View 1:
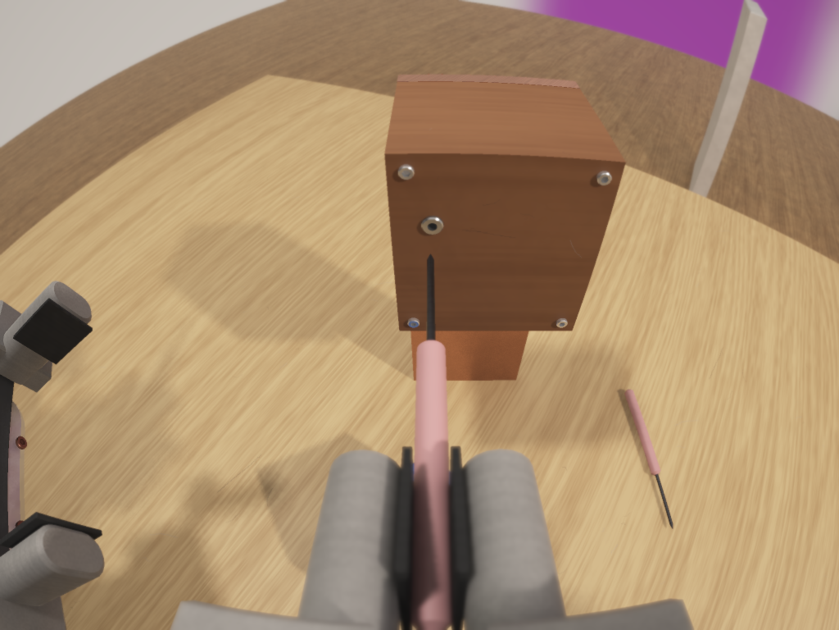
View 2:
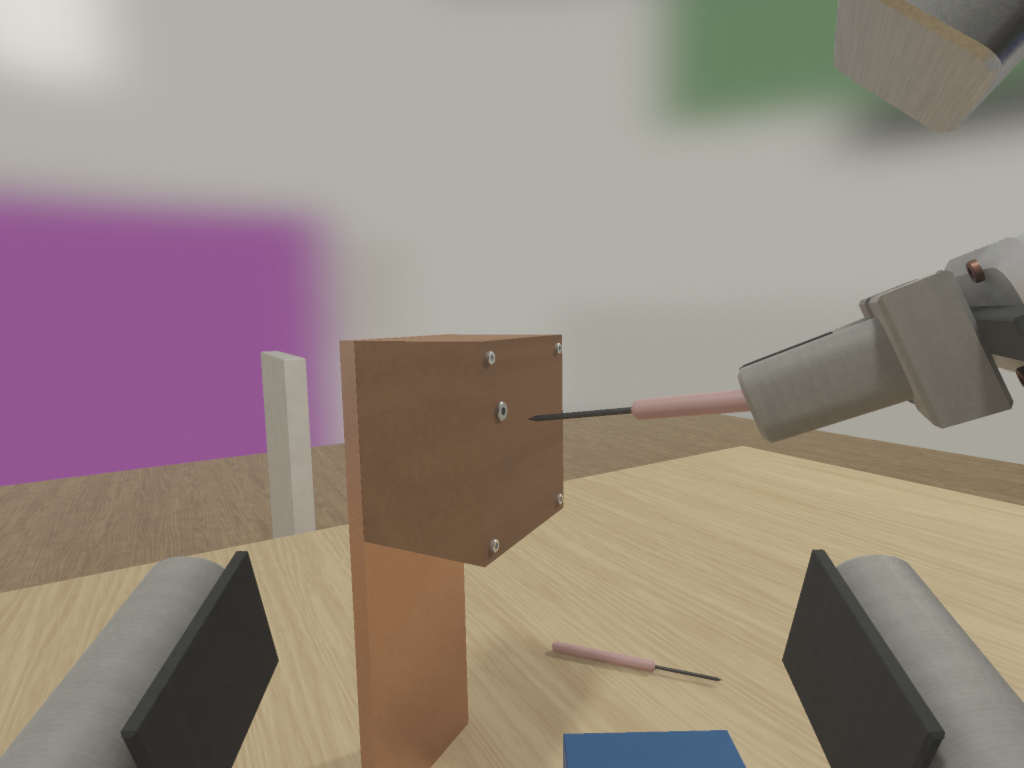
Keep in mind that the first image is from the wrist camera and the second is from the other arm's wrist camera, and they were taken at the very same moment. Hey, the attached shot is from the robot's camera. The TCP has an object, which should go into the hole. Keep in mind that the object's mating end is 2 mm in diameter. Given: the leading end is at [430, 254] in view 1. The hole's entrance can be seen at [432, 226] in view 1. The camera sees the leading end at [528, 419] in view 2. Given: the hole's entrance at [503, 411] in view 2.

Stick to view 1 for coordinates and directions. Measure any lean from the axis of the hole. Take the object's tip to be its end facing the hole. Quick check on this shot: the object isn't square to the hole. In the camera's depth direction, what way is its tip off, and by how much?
Away from the camera, 8°
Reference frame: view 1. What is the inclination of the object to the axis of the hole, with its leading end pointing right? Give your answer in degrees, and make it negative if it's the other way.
-1
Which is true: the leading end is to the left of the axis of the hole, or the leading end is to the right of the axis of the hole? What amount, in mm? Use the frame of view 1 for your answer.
left, 0.4 mm
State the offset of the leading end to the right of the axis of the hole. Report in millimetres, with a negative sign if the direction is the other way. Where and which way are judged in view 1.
-0.4
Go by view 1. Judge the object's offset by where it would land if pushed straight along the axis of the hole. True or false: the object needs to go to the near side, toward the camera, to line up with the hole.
True
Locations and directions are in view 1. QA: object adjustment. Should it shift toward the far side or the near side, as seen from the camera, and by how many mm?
Near side, 2.0 mm
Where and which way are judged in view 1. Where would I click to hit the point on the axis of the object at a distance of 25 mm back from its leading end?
[430, 313]
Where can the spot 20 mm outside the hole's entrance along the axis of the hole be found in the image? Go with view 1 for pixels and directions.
[431, 275]
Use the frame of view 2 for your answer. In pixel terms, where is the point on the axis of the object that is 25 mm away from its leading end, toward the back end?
[600, 412]
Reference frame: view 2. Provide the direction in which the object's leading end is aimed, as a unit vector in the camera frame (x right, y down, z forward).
[-0.88, 0.11, 0.46]
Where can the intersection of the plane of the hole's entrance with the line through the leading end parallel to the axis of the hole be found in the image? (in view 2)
[502, 417]
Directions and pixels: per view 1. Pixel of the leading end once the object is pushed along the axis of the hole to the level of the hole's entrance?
[430, 232]
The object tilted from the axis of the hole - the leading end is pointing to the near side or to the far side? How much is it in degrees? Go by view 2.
far side, 1°
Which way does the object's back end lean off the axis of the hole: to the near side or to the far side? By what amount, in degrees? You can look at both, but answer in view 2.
near side, 1°
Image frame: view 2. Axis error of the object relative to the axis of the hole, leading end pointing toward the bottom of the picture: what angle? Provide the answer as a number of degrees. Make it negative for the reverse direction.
8
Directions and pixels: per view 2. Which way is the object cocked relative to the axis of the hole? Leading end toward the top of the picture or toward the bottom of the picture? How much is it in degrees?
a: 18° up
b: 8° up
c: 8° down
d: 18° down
c
